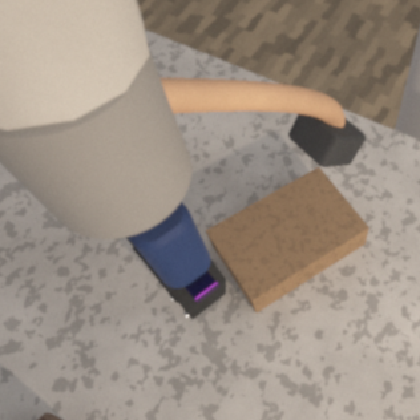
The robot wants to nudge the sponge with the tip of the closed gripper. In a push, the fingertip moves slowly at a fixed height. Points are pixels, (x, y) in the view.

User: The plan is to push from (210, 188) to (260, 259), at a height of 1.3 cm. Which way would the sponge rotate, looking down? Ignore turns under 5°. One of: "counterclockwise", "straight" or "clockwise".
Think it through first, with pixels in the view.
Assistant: In the view, it goes mostly down.
The center of mass is at (288, 237).
The push's line passes left of the center of mass.
Pushing down, left of the center of mass, turns it counterclockwise.
Answer: counterclockwise
